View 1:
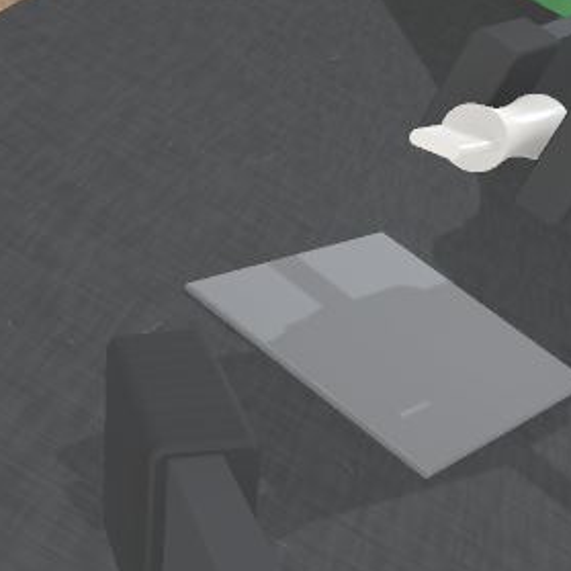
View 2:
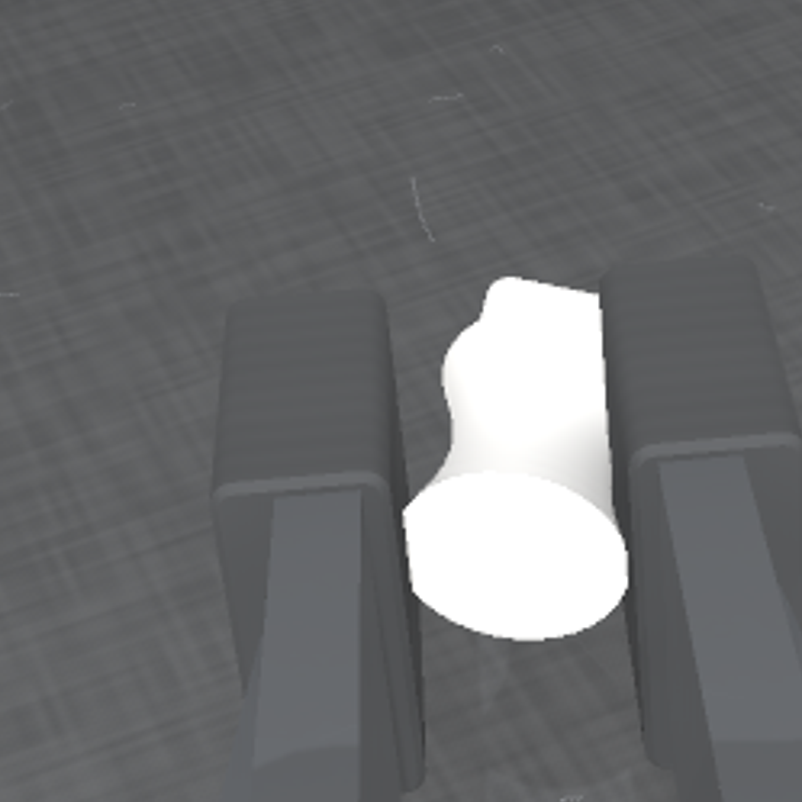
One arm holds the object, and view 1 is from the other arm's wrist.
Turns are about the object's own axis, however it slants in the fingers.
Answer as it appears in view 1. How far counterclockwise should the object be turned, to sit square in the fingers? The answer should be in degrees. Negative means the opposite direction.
-14
